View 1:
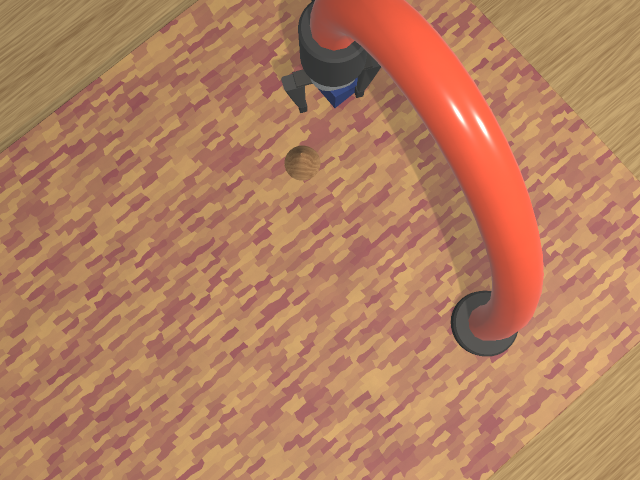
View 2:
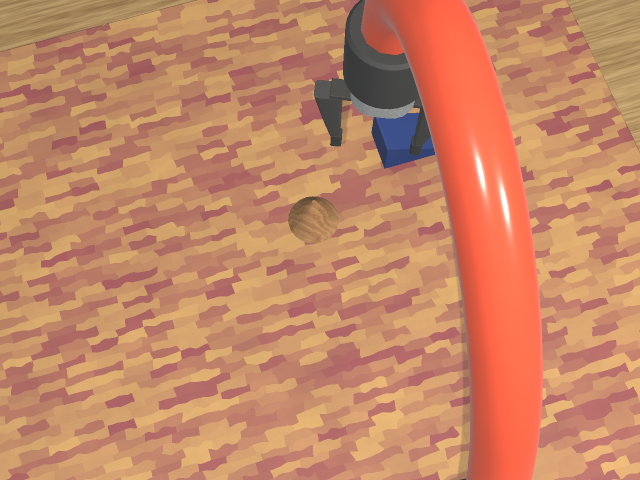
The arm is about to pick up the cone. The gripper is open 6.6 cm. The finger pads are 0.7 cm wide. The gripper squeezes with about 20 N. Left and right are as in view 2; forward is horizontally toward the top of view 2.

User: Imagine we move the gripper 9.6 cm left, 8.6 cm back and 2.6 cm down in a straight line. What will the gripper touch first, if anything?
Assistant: Nothing
